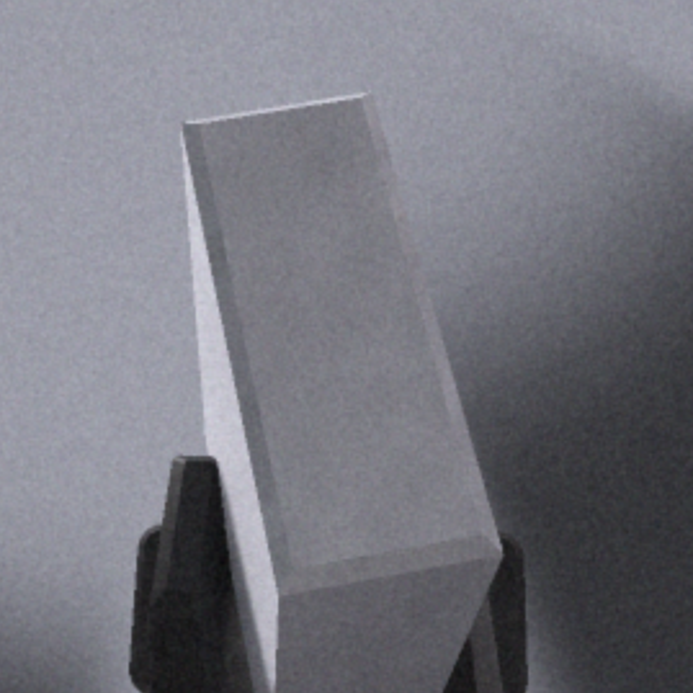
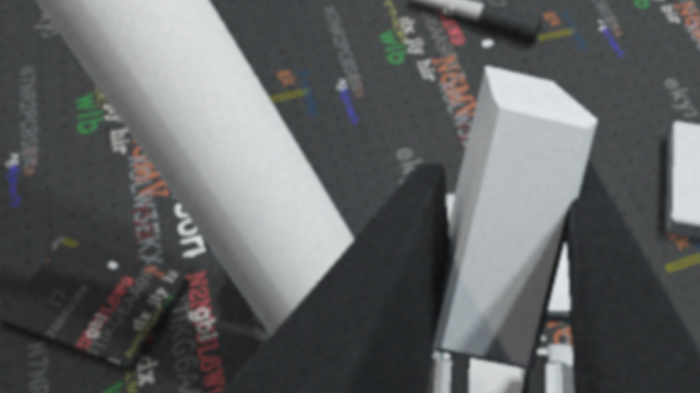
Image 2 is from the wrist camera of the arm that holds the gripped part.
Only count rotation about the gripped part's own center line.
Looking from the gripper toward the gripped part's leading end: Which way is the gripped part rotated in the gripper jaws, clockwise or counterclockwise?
clockwise
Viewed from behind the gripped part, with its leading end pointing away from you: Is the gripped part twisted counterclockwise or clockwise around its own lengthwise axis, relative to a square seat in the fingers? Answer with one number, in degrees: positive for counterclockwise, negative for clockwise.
-15
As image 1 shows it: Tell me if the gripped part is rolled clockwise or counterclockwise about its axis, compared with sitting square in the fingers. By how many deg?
15 deg counterclockwise
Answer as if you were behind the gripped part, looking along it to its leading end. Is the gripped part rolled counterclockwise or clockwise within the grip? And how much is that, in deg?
15 deg clockwise
